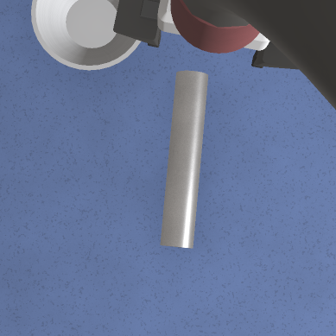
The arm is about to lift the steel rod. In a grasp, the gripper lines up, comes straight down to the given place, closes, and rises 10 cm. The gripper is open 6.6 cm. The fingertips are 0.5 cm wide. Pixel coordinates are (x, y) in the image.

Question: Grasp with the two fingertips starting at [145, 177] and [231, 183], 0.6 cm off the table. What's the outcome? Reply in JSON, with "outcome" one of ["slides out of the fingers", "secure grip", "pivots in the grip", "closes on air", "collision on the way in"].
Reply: {"outcome": "secure grip"}
